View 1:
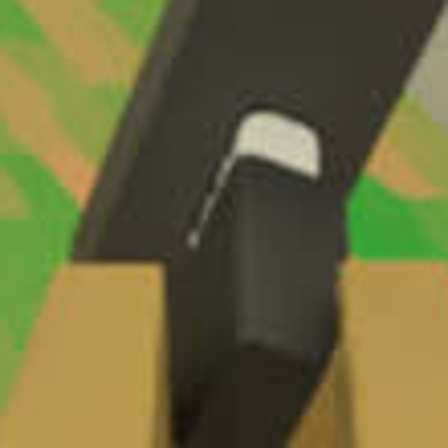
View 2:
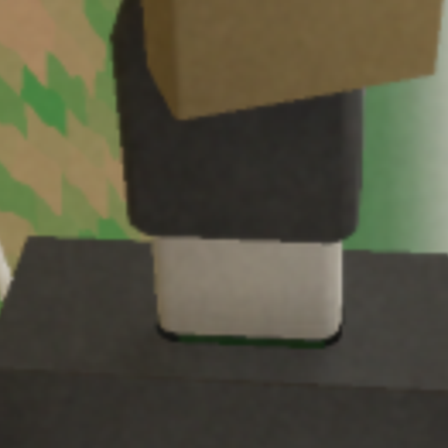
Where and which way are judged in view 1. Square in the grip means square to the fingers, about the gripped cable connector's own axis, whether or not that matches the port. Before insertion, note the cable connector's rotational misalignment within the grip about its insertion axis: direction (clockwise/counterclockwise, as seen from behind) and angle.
Clockwise, 23°
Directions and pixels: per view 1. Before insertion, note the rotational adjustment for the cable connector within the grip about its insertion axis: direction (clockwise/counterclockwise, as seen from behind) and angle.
Counterclockwise, 23°
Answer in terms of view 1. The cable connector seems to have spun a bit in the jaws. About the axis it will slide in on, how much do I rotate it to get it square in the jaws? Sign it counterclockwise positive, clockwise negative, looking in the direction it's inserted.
23°
